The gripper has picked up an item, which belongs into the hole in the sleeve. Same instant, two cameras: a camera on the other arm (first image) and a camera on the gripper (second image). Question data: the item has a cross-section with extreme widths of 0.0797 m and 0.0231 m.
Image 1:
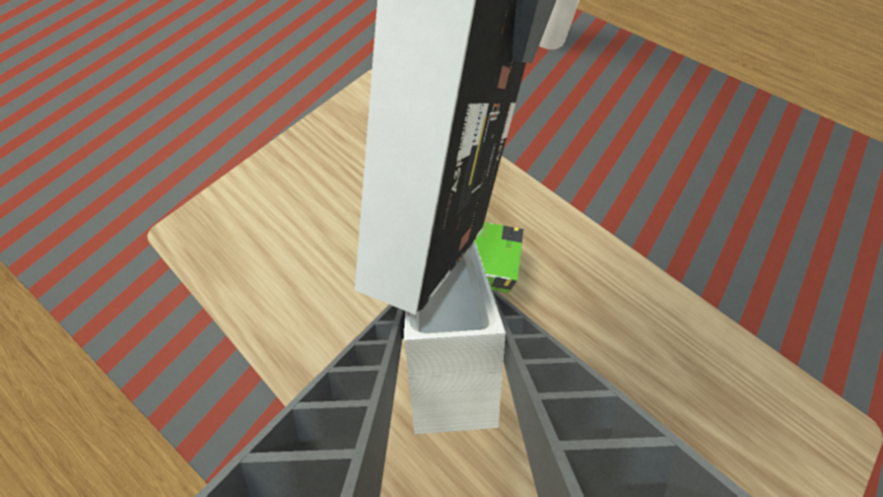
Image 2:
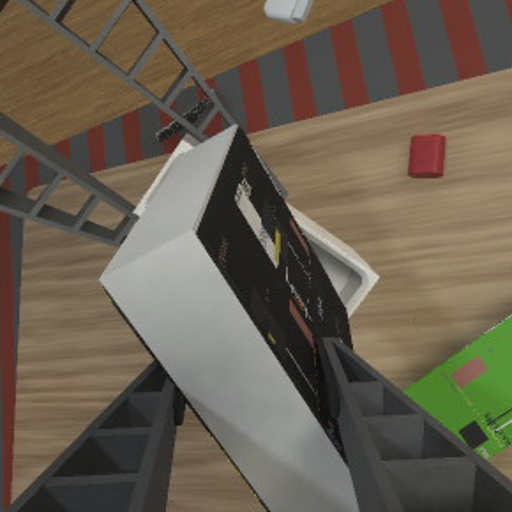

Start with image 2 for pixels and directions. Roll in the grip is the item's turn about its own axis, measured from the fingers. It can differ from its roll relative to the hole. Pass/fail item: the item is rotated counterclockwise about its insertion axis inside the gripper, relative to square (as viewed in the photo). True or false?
True
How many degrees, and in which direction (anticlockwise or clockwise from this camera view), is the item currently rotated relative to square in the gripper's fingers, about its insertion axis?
28.3°, anticlockwise
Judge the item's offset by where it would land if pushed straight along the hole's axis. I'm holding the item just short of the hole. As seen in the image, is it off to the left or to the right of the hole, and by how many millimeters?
To the right, 2.4 mm
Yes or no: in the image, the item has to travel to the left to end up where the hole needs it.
Yes
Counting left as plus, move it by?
2.4 mm
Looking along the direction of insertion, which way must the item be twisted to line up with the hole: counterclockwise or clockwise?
counterclockwise
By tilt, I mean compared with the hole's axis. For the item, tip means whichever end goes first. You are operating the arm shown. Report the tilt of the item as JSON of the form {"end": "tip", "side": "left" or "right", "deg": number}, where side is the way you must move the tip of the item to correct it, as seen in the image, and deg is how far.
{"end": "tip", "side": "left", "deg": 7.3}
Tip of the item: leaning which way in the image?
Right
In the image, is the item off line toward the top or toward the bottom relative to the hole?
Toward the top
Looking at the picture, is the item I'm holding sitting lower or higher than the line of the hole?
higher
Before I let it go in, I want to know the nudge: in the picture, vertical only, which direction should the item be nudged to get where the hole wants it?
Down
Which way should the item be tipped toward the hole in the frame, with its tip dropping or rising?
dropping
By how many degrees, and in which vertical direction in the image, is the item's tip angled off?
9.8° up
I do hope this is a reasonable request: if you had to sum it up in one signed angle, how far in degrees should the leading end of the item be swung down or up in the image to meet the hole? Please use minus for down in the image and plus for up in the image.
-9.8°
